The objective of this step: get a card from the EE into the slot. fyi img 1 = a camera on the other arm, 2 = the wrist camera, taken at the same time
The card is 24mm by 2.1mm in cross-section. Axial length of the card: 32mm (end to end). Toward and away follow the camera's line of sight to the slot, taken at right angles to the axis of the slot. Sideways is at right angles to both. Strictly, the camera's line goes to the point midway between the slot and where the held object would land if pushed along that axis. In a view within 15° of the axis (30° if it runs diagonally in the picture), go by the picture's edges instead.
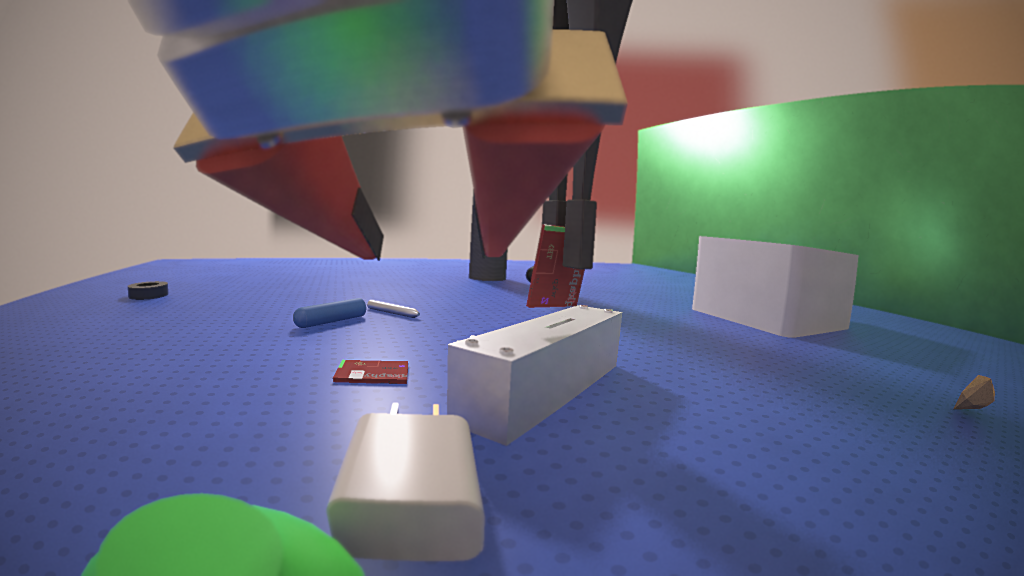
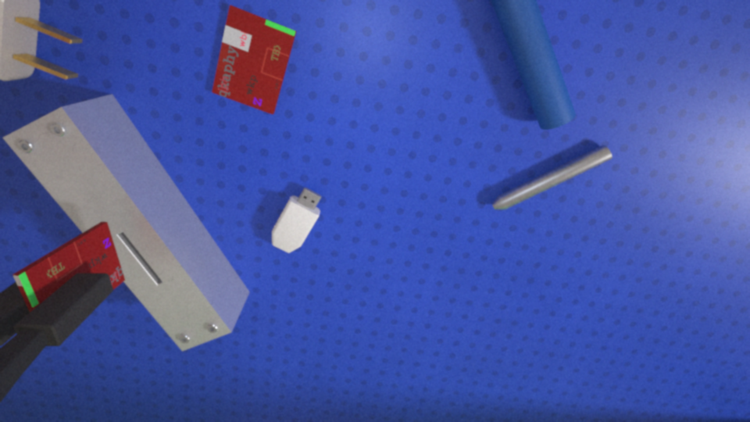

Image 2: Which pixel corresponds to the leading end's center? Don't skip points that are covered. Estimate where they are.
(114, 251)
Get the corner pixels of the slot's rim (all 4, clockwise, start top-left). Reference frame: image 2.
(117, 234), (122, 232), (162, 282), (157, 284)
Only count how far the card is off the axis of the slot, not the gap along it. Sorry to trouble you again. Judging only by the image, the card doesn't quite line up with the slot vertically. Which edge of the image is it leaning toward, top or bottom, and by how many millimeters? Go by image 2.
Top, 8 mm
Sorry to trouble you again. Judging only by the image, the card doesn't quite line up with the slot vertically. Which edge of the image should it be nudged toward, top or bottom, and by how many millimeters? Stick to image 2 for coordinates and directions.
Bottom, 8 mm
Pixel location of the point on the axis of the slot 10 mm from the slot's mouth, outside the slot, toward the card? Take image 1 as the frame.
(563, 299)
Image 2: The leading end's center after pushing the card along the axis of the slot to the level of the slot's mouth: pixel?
(126, 240)
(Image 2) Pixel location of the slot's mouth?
(140, 259)
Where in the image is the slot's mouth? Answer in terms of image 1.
(561, 322)
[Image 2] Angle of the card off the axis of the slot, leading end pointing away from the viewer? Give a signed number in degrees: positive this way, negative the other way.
-9
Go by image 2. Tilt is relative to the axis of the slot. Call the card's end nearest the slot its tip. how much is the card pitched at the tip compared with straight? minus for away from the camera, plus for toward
+9°
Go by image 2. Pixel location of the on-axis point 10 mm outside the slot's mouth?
(126, 273)
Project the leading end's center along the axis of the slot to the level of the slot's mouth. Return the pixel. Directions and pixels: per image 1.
(550, 326)
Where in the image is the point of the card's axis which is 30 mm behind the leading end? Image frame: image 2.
(37, 305)
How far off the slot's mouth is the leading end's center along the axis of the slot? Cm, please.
0.8 cm
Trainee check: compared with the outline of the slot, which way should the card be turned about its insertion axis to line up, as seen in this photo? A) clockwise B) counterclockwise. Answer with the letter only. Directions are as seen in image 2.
B
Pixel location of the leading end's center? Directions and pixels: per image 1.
(552, 306)
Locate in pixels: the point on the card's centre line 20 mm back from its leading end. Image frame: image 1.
(562, 257)
